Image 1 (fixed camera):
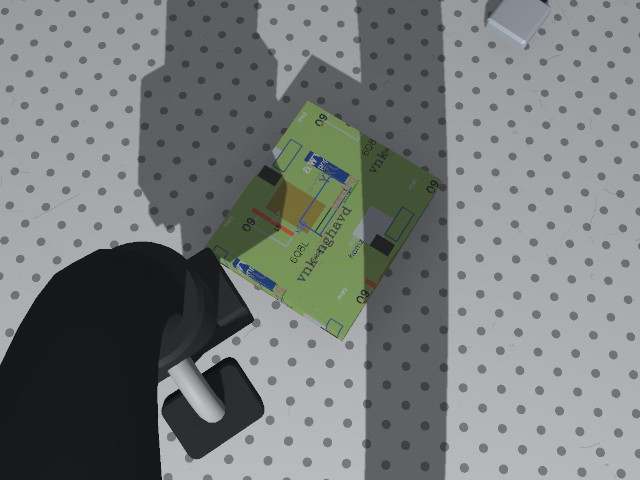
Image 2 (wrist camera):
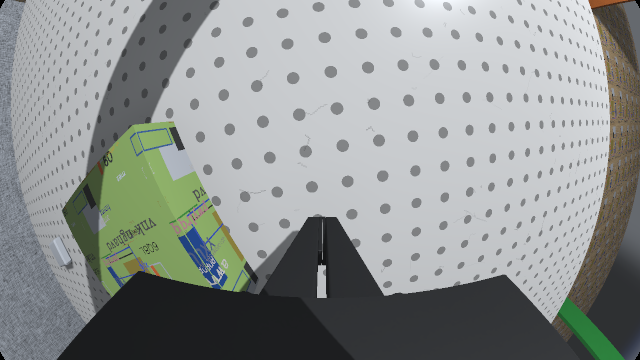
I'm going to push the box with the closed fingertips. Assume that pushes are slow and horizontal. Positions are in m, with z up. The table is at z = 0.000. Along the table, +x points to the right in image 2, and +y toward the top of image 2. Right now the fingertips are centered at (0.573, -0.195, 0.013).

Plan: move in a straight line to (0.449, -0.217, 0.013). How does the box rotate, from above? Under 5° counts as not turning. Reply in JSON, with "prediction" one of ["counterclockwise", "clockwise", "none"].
{"prediction": "none"}

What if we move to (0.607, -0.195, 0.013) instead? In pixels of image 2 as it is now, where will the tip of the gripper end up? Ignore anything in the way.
(382, 222)

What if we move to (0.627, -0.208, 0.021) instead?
(414, 247)

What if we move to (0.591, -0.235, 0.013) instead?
(349, 279)

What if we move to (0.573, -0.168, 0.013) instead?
(322, 176)
